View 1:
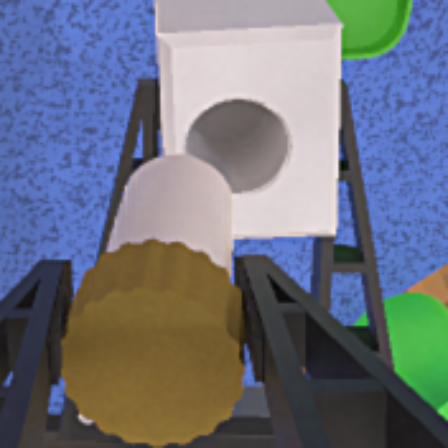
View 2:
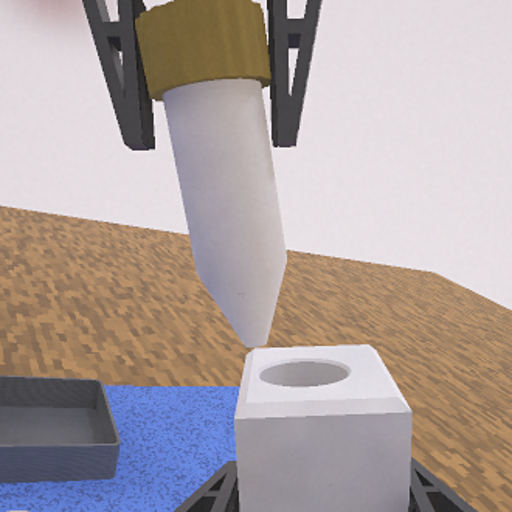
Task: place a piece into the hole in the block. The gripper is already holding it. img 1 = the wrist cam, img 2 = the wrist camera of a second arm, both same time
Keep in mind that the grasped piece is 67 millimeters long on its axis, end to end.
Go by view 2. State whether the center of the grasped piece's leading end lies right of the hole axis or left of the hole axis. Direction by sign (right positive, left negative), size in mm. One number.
-10.8

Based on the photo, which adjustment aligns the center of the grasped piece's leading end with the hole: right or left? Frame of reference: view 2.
Right

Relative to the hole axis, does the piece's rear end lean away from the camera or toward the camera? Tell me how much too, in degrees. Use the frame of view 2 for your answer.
Away, 1 degree

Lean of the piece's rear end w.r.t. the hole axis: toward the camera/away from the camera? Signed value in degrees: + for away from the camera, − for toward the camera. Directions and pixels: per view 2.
1
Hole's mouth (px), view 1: [236, 148]
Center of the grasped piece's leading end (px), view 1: [184, 165]
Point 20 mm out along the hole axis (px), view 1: [247, 192]
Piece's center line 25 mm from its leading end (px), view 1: [174, 223]
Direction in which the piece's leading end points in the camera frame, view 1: [0.15, -0.36, 0.92]
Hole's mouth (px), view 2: [303, 371]
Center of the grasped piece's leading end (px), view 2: [255, 344]
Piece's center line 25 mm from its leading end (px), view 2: [236, 234]
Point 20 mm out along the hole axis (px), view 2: [301, 286]
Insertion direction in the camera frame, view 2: [0.02, 0.95, 0.30]
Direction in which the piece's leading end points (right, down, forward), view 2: [0.14, 0.95, 0.29]
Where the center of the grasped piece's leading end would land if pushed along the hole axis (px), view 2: [257, 373]
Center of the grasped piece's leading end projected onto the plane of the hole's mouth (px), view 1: [183, 151]

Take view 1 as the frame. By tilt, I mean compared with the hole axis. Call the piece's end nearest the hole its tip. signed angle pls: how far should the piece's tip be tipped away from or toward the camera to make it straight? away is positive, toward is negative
-2°

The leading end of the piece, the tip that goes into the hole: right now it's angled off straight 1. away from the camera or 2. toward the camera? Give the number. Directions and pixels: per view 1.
1

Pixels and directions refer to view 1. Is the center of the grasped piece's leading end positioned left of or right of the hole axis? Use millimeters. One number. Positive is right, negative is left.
-10.7

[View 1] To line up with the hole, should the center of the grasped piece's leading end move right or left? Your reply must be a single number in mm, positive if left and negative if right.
-10.7
